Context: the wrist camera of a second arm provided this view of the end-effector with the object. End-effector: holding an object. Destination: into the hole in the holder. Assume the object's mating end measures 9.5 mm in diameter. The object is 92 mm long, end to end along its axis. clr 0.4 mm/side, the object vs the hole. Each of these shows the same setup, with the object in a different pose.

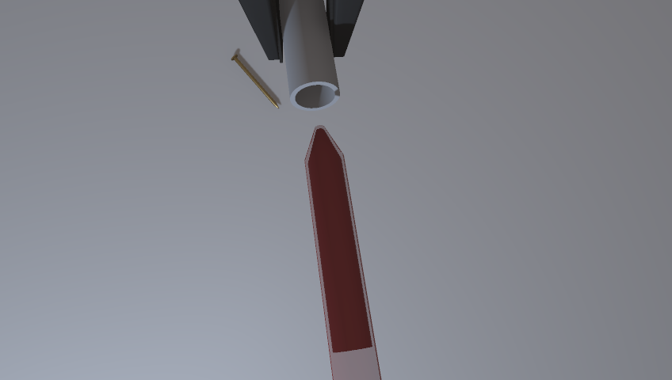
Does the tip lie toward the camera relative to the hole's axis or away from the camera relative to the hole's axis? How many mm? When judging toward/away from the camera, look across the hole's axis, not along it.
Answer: 0.0 mm
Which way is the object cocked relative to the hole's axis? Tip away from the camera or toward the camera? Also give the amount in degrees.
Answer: 0°
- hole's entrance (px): [315, 97]

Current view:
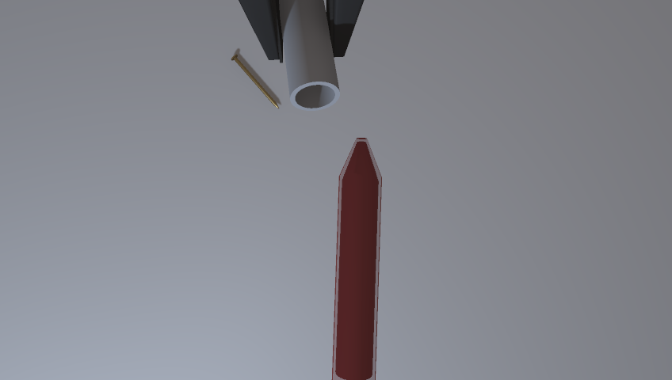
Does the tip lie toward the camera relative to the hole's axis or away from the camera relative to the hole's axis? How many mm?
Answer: toward, 6.9 mm
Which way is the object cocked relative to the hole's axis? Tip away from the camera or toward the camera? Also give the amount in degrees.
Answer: toward, 18°
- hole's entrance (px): [315, 97]

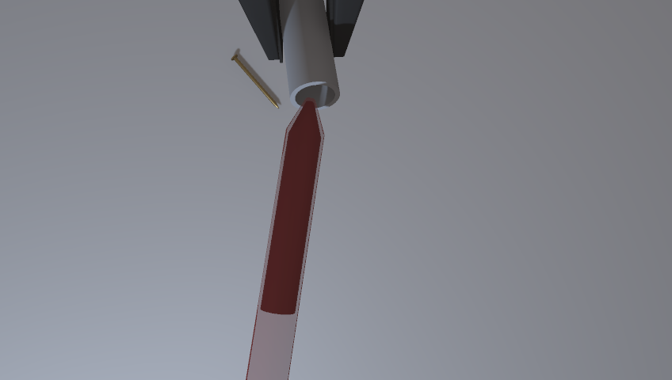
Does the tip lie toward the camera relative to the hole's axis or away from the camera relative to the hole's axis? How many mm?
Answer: toward, 2.0 mm
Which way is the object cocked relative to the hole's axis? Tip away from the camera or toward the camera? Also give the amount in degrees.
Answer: toward, 13°
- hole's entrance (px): [315, 97]
